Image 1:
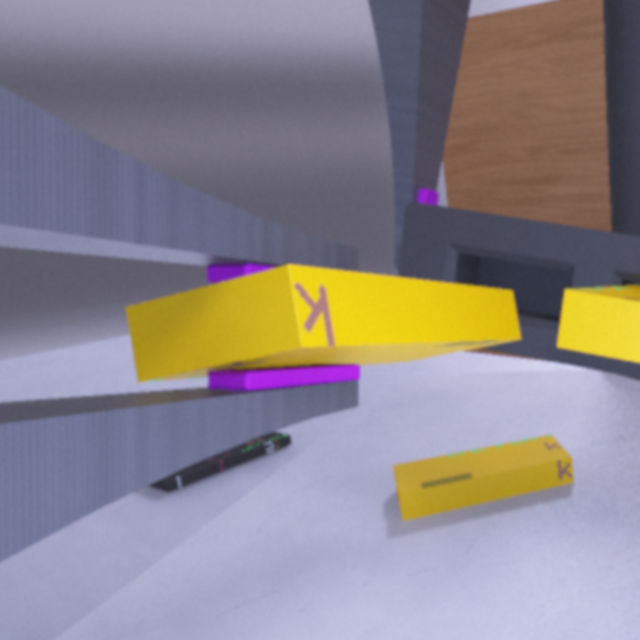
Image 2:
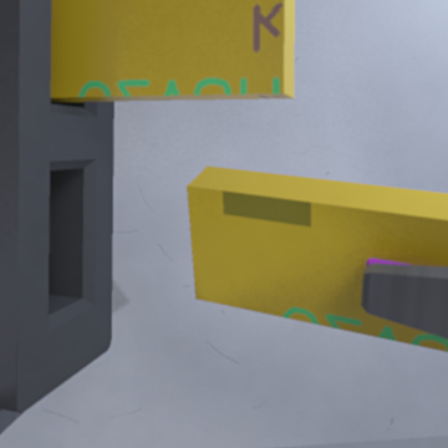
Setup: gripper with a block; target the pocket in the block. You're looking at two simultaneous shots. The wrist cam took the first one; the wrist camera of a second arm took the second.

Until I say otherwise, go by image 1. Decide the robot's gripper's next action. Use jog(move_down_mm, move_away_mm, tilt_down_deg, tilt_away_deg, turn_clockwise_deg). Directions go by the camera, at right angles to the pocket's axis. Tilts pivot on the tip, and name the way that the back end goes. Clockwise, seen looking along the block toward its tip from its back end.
jog(-7.9, -0.4, 4, -4, 21)
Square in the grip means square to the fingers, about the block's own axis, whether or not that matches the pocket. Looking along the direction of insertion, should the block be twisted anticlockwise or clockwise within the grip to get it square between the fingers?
clockwise
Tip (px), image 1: (460, 326)
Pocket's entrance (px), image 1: (505, 287)
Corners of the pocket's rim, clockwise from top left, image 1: (454, 252), (566, 270), (558, 323), (448, 303)
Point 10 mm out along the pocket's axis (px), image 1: (488, 287)
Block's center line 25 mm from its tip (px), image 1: (385, 326)
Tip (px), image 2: (201, 232)
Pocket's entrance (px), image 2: (74, 238)
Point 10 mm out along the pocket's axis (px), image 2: (116, 241)
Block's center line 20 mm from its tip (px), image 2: (293, 247)
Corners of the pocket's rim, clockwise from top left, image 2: (56, 171), (91, 168), (90, 299), (54, 317)
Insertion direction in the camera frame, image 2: [-0.96, -0.01, 0.28]
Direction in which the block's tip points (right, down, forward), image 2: [-0.94, -0.09, 0.33]
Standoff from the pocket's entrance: 25.5 mm
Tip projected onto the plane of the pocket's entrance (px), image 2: (94, 225)
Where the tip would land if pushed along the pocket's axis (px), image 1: (507, 319)
